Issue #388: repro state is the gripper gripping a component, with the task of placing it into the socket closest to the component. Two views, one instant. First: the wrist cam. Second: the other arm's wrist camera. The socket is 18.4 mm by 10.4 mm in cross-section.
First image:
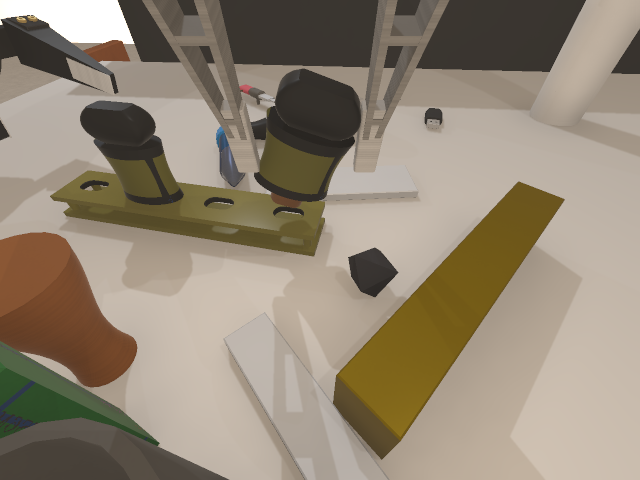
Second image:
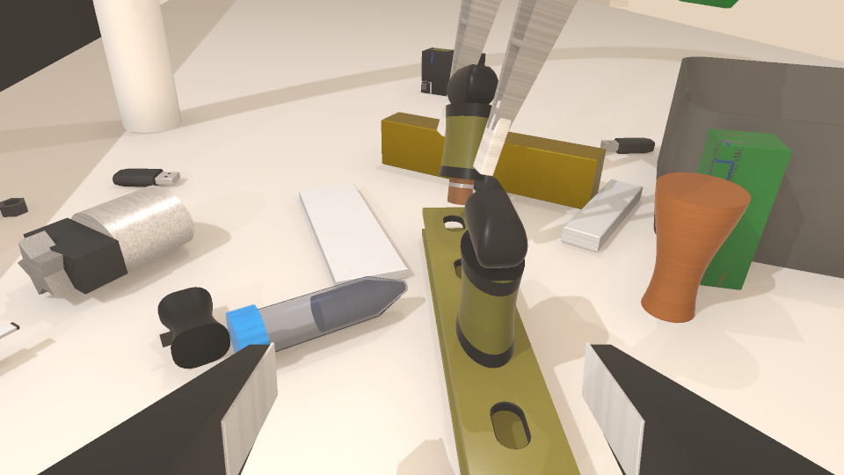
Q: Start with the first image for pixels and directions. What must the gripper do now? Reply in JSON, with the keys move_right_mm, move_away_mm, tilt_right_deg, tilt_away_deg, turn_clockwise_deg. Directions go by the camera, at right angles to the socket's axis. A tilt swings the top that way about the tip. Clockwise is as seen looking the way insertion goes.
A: {"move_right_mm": 0.7, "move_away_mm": 1.9, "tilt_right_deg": -17, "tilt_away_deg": 14, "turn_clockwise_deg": 11}
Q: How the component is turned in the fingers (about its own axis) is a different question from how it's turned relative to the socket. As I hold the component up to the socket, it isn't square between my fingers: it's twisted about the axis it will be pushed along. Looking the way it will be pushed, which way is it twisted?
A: Clockwise
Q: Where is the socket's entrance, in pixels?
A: (288, 213)
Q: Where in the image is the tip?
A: (285, 199)
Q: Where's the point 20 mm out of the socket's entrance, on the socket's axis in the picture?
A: (285, 185)
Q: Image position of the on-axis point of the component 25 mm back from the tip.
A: (297, 168)
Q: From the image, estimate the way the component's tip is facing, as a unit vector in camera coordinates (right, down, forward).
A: [-0.32, 0.52, 0.79]
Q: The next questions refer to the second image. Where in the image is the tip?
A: (459, 203)
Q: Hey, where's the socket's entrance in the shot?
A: (454, 223)
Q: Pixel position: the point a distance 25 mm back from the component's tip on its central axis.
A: (464, 155)
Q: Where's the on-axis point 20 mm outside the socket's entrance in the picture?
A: (455, 189)
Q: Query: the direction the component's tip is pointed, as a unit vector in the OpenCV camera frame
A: [-0.10, 0.99, 0.14]
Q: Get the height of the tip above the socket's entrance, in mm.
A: 11.6 mm
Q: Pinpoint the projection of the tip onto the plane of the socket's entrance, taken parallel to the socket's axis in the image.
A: (457, 223)
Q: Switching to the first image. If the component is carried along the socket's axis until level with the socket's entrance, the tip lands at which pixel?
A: (287, 215)
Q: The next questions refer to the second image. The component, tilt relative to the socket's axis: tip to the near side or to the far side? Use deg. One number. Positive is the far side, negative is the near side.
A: -22
